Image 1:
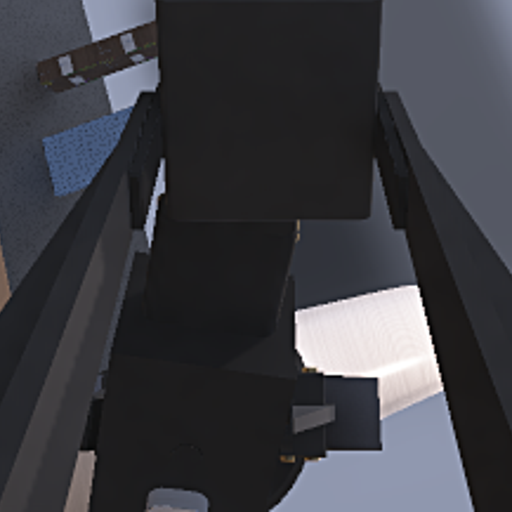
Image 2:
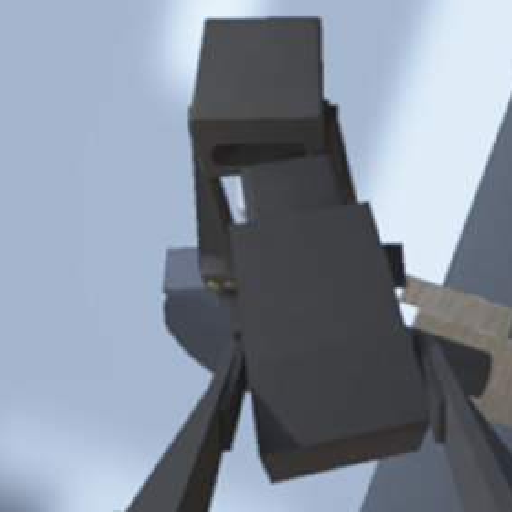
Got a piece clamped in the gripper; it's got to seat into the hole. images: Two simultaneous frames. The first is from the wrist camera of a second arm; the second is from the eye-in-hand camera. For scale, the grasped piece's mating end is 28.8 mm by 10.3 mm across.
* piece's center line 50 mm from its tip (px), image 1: (193, 395)
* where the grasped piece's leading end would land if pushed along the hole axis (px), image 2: (288, 154)
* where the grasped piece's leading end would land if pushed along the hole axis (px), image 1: (228, 185)
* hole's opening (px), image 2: (260, 156)
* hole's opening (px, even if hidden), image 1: (270, 187)
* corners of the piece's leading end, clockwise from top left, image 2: (240, 167), (332, 152), (332, 173), (244, 187)
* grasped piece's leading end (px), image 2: (288, 170)
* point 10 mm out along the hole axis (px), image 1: (270, 229)
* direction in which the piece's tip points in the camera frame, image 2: [-0.21, -0.81, 0.55]

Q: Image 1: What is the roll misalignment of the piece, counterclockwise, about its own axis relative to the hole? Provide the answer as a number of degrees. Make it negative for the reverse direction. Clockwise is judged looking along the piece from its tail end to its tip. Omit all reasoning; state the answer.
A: 1

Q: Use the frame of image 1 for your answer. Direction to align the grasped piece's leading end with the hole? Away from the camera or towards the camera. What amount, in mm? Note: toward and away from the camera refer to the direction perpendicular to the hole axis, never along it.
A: towards, 1.0 mm
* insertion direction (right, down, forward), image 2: [-0.04, -0.82, 0.56]
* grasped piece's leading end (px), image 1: (228, 211)
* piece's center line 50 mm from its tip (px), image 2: (319, 320)

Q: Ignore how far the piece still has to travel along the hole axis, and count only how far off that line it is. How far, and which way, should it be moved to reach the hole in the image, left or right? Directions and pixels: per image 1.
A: 8.4 mm right

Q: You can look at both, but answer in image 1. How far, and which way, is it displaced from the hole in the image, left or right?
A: 8.4 mm left
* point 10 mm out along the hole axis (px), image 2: (259, 182)

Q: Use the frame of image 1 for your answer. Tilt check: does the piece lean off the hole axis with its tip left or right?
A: right

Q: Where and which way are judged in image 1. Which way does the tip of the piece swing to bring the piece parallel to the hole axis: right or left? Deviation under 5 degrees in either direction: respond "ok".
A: left
